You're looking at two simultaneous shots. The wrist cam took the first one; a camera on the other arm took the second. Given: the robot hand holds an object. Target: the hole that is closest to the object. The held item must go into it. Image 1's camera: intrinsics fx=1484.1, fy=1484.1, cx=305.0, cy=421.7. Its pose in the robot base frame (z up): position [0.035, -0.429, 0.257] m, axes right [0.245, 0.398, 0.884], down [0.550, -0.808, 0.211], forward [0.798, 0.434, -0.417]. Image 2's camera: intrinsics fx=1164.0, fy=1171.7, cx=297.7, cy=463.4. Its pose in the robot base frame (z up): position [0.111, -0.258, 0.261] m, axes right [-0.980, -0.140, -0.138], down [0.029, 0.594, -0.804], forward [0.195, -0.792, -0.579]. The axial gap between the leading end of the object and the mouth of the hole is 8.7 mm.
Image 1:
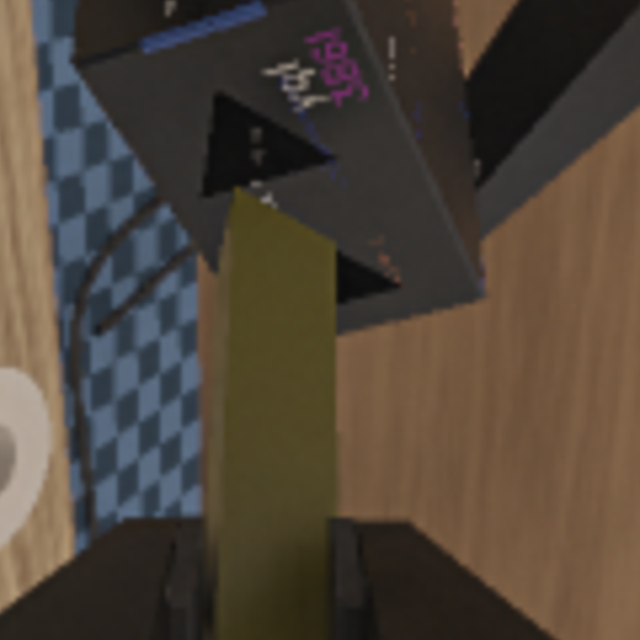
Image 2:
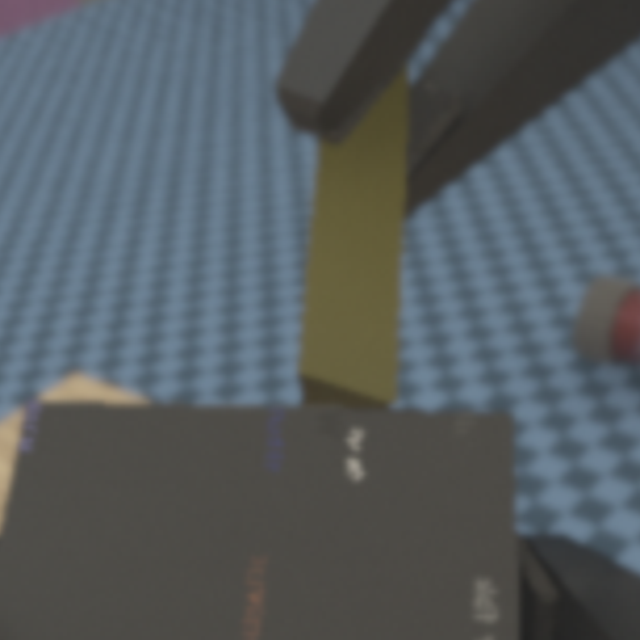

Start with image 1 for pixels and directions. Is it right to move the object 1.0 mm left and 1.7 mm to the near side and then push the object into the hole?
Yes. It's already straight, so go ahead.
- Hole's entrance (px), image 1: [252, 150]
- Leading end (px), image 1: [262, 234]
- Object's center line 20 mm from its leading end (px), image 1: [257, 416]
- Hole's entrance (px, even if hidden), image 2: [348, 478]
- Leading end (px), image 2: [333, 403]
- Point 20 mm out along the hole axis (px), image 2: [357, 316]
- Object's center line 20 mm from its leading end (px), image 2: [343, 253]
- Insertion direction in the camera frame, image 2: [-0.07, 0.88, -0.47]
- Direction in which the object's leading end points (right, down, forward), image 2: [-0.07, 0.87, -0.49]
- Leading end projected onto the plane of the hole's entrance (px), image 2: [328, 476]
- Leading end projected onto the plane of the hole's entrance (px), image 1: [262, 164]
